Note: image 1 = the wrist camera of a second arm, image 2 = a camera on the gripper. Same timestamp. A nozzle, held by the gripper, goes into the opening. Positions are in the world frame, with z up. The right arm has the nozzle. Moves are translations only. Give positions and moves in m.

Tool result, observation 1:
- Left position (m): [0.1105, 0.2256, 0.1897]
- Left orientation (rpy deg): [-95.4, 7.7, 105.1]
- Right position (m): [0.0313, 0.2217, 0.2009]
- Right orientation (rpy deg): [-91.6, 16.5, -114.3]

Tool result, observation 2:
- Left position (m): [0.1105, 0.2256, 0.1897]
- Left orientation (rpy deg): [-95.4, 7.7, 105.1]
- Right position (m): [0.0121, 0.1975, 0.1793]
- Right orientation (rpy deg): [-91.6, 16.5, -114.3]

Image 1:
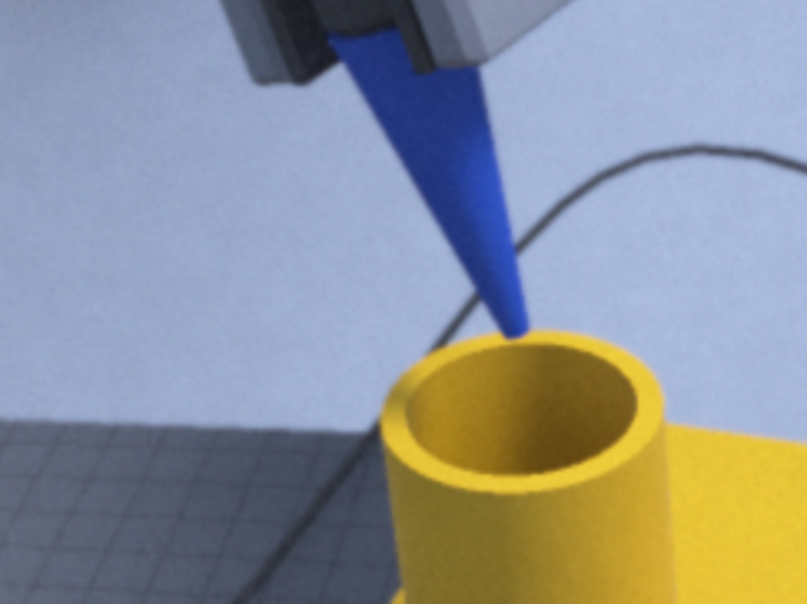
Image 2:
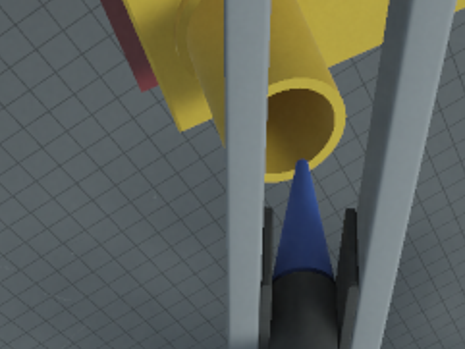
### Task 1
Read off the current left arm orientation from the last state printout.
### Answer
[-95.4, 7.7, 105.1]
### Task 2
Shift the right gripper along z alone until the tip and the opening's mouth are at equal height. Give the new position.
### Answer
[0.0121, 0.1975, 0.1717]
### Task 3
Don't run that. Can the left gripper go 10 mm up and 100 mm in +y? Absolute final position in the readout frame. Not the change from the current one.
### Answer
[0.1105, 0.3256, 0.1997]
